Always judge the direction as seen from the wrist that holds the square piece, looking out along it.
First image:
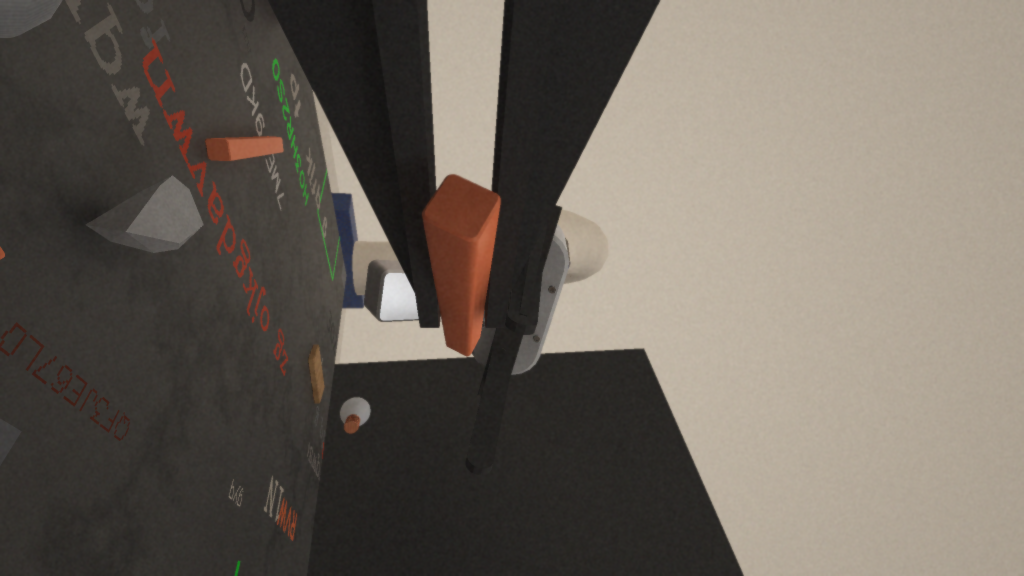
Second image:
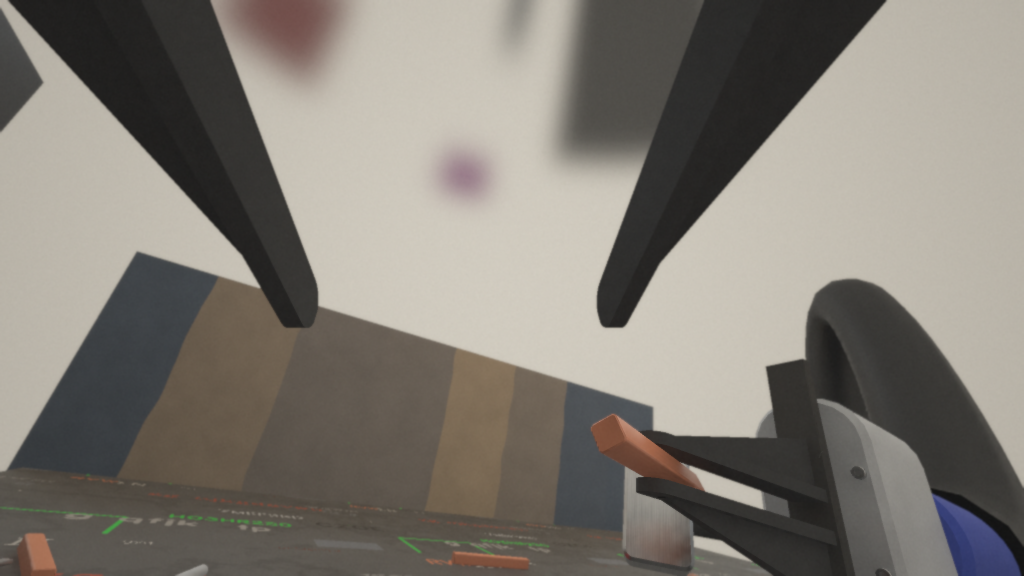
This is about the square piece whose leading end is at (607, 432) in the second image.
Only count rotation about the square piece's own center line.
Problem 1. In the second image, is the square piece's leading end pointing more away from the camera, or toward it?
toward

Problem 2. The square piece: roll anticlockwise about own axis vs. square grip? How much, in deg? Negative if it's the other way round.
-27

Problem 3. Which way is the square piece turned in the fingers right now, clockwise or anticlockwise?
clockwise
